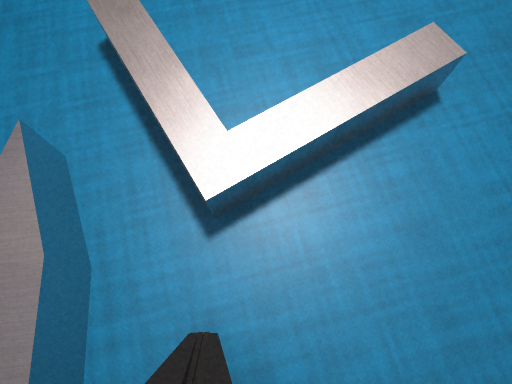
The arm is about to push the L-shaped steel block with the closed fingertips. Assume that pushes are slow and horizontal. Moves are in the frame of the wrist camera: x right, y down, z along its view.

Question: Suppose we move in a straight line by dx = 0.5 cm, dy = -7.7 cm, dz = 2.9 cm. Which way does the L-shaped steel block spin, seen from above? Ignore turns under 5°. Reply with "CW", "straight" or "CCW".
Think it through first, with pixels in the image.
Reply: The push goes from (204, 339) to (227, 126).
In the image, it goes mostly up.
The center of mass is at (249, 99). Projected to the push's height, it's at (250, 108).
The push's line passes left of the center of mass.
Pushing up, left of the center of mass, turns it clockwise.
Answer: CW

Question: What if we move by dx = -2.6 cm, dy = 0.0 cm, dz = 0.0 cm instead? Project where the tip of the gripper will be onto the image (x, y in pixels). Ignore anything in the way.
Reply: (126, 340)

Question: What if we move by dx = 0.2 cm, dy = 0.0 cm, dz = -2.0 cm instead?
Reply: (199, 372)
